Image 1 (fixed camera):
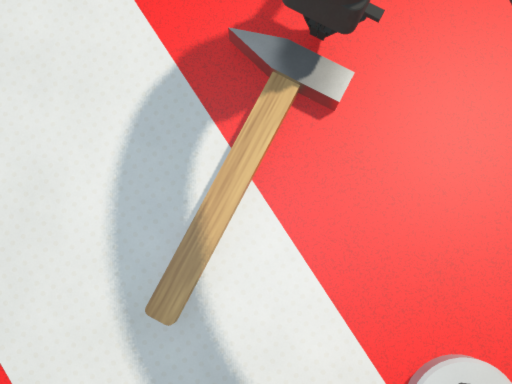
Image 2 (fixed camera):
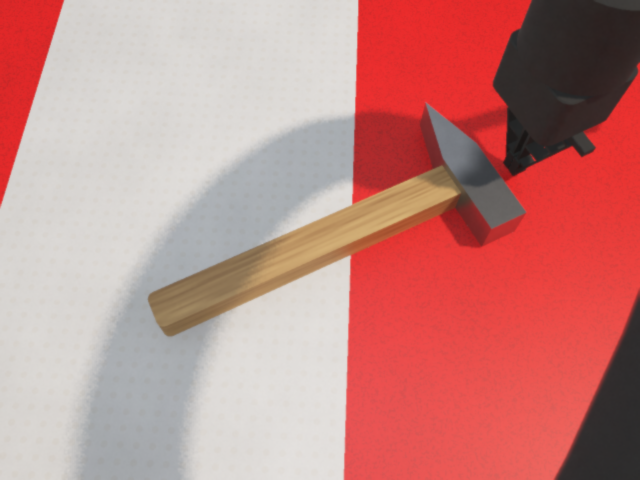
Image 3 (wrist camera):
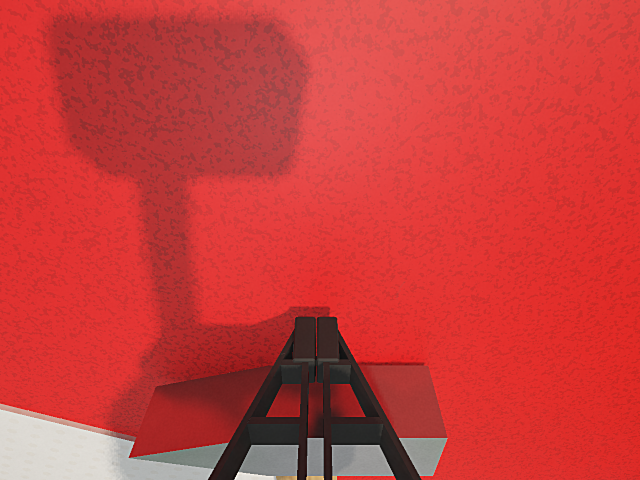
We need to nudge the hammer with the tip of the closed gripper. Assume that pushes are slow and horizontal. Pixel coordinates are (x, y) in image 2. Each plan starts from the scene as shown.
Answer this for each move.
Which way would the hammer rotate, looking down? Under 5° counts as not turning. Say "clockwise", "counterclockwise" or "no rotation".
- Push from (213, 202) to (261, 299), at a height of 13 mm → counterclockwise
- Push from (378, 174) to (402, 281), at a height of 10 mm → counterclockwise
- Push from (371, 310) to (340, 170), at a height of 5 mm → clockwise
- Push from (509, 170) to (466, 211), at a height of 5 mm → clockwise
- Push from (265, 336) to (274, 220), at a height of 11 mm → clockwise
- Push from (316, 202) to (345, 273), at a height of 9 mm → counterclockwise
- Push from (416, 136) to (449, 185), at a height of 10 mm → no rotation
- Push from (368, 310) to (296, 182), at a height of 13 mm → clockwise
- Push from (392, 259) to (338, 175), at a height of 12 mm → clockwise
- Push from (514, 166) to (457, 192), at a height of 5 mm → no rotation
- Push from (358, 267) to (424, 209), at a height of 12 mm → clockwise
